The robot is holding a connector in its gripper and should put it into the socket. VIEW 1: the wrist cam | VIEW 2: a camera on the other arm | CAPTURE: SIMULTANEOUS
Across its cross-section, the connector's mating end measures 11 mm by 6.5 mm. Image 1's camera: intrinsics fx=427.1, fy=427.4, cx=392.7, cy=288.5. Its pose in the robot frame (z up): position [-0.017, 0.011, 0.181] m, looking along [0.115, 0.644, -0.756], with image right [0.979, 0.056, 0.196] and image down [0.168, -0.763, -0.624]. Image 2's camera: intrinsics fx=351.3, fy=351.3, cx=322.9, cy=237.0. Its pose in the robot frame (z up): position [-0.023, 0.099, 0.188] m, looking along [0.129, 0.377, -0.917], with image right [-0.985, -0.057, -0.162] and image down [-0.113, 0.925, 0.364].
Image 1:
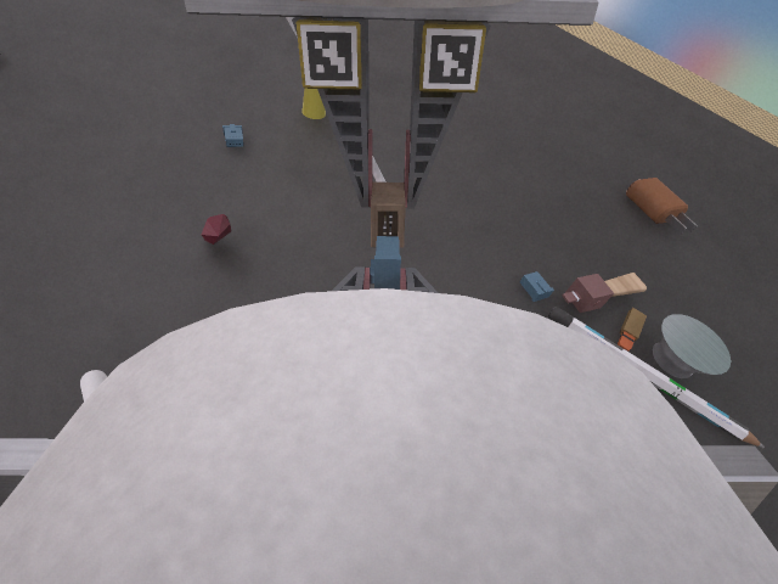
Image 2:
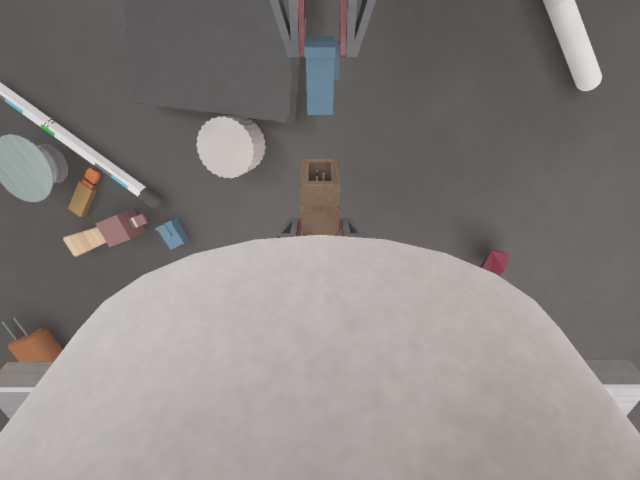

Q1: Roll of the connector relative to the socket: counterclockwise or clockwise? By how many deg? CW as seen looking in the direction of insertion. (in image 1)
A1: 0.0 deg
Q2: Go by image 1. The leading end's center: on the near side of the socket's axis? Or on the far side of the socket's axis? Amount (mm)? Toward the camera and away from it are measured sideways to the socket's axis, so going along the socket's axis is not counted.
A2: 0.0 mm
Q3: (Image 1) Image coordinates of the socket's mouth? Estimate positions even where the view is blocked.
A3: [387, 226]
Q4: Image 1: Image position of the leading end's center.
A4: [387, 252]
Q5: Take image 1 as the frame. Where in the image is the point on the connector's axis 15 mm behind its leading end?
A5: [387, 278]
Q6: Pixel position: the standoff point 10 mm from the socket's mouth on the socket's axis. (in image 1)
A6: [387, 239]
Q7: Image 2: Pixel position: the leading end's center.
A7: [320, 108]
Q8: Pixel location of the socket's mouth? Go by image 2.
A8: [320, 171]
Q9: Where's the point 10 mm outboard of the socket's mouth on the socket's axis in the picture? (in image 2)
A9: [320, 139]
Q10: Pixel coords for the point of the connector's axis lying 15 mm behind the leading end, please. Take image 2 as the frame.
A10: [320, 45]
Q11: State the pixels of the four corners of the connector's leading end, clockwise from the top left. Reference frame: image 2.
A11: [308, 101], [331, 101], [332, 116], [307, 116]
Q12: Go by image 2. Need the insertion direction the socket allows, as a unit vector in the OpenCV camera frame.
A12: [0.00, 0.77, 0.64]
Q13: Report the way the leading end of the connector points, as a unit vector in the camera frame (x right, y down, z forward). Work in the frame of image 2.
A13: [0.00, 0.77, 0.64]
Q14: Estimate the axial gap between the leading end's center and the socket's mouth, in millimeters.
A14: 18.7 mm
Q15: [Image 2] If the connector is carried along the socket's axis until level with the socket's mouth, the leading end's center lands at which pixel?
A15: [320, 171]
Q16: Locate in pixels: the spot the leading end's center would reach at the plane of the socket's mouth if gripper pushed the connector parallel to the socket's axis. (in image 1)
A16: [387, 226]
